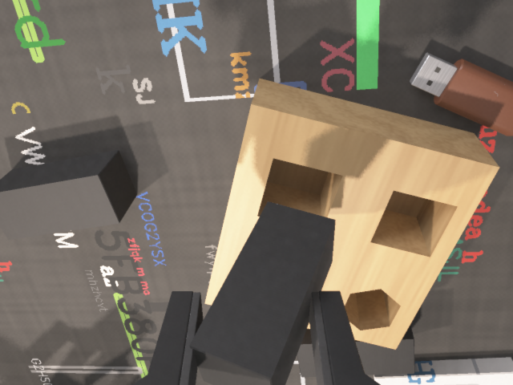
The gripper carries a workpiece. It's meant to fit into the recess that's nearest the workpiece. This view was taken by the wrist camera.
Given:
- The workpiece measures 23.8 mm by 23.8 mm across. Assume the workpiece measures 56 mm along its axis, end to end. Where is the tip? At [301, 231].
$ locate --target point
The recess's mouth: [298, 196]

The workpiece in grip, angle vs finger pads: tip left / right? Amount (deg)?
right, 24°
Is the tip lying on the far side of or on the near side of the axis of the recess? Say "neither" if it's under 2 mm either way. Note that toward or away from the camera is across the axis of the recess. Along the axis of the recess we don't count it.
far side
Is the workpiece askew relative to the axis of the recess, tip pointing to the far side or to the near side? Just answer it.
near side
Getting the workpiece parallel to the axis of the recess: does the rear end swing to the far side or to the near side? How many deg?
near side, 17°
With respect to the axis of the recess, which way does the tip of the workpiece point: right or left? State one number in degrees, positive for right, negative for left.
18
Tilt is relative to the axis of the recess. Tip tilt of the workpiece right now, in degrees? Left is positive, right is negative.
-18°
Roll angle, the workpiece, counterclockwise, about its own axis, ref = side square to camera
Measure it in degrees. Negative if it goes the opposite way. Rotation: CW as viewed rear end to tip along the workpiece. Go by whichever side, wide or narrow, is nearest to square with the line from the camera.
15
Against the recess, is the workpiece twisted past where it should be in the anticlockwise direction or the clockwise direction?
anticlockwise
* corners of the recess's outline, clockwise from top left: [273, 158], [342, 175], [321, 232], [257, 216]
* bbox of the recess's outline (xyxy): [257, 158, 342, 232]
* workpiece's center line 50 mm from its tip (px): [242, 361]
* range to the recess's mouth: 17.7 cm
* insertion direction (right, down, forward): [0.10, -0.51, 0.86]
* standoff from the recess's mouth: 0.0172 m
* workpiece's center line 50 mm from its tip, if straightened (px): [297, 343]
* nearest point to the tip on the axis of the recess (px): [297, 222]
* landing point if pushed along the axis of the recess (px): [302, 205]
